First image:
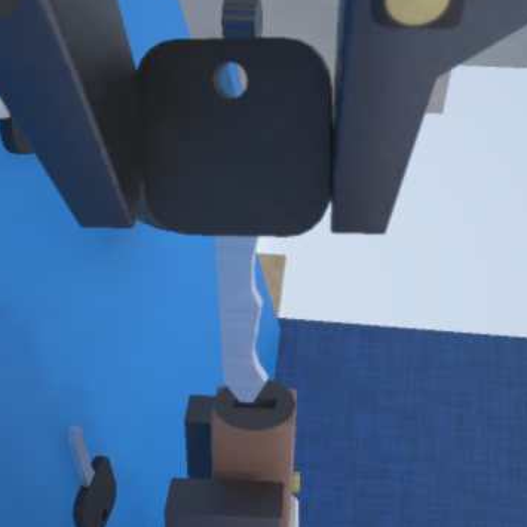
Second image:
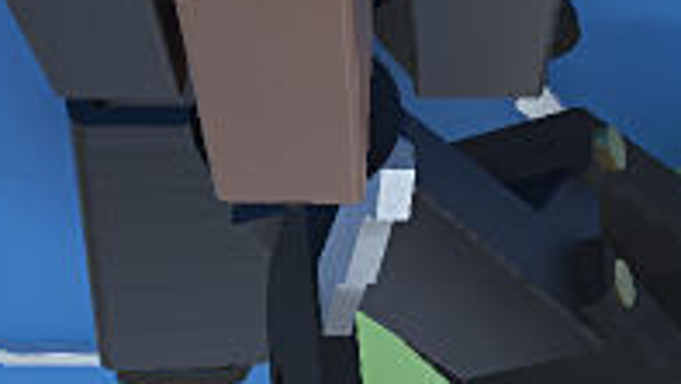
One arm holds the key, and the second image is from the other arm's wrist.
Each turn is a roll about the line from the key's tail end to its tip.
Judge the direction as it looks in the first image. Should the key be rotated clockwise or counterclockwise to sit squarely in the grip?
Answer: counterclockwise
